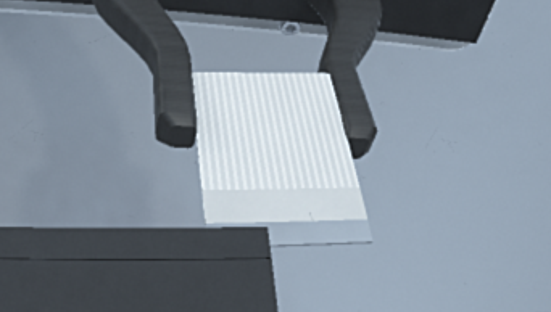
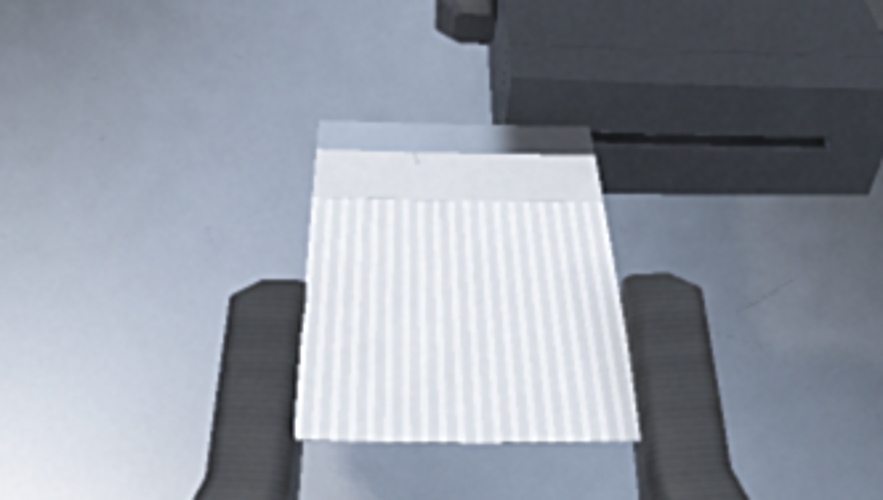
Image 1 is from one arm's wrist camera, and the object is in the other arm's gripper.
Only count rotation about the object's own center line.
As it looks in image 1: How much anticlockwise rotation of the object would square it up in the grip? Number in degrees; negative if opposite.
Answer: -4
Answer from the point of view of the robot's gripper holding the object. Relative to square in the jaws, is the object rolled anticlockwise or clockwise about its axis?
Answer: Clockwise
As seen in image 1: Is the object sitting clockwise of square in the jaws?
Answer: No
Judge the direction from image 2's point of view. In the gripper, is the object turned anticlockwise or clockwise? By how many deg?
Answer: 4° clockwise
